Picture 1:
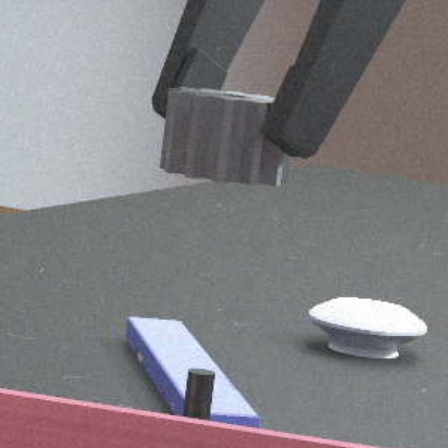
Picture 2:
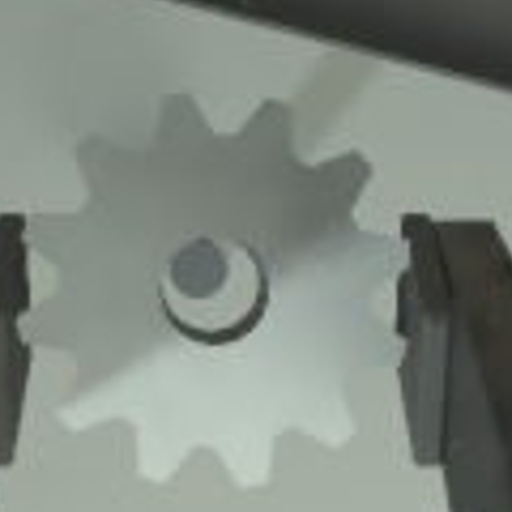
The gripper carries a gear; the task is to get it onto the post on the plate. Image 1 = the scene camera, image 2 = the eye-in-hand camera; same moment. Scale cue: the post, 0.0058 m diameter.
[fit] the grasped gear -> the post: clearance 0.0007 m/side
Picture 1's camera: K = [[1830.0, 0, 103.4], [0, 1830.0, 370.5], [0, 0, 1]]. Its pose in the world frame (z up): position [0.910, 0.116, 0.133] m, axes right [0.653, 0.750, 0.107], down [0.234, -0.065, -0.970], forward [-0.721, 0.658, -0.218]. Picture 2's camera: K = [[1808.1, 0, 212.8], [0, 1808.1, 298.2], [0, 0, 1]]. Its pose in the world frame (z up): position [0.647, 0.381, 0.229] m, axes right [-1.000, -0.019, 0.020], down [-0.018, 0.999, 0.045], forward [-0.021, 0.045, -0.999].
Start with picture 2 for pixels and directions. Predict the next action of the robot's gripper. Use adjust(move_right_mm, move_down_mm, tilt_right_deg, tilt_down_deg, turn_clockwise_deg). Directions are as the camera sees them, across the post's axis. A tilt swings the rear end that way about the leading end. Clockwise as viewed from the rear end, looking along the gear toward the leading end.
adjust(-0.4, 0.2, 0, 0, 0)
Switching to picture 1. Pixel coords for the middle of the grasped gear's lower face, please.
(223, 175)
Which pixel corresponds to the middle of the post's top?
(201, 371)
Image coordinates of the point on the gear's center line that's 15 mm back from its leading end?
(232, 102)
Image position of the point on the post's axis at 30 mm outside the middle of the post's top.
(218, 231)
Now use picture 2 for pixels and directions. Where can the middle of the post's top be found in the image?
(198, 269)
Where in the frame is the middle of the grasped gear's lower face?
(210, 282)
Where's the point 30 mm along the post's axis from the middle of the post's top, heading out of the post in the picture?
(202, 280)
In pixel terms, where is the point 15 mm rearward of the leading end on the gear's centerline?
(214, 290)
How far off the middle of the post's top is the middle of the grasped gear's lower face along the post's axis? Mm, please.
41.6 mm
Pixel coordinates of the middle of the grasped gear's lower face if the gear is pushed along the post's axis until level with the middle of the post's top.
(202, 267)
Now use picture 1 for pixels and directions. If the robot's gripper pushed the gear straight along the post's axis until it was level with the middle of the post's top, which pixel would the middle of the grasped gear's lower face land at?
(199, 371)
